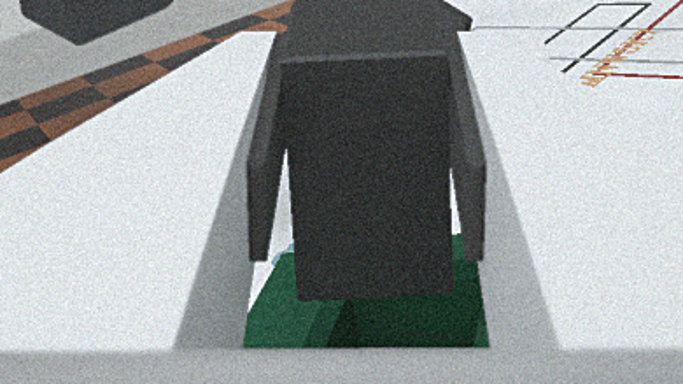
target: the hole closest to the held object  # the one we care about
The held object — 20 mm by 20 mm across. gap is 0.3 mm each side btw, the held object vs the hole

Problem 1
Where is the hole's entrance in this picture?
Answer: (399, 314)
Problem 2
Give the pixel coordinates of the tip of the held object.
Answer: (374, 253)
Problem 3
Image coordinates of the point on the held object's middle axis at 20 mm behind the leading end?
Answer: (368, 121)
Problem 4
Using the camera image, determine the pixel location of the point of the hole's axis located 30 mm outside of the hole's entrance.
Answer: (345, 102)
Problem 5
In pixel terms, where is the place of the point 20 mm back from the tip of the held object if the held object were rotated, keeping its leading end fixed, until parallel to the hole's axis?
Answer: (340, 118)
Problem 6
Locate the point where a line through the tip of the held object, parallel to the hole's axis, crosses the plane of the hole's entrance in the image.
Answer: (385, 293)
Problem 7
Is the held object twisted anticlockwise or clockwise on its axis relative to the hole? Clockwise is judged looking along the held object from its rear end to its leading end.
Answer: Anticlockwise
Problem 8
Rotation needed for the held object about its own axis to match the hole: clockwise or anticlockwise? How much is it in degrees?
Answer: Clockwise, 12.6 degrees
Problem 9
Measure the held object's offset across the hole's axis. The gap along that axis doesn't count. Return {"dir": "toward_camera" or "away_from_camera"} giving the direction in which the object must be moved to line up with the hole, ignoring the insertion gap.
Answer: {"dir": "toward_camera"}
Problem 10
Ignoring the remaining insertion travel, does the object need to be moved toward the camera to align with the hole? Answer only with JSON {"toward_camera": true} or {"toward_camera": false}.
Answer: {"toward_camera": true}
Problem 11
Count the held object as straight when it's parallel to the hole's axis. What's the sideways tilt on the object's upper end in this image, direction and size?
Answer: Right, 10.0°
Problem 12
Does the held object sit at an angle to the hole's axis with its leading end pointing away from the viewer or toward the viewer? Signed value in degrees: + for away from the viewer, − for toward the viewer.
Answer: 7.8
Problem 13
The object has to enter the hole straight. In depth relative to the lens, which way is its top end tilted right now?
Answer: Toward the lens
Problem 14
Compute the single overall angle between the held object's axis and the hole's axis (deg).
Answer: 12.7 degrees
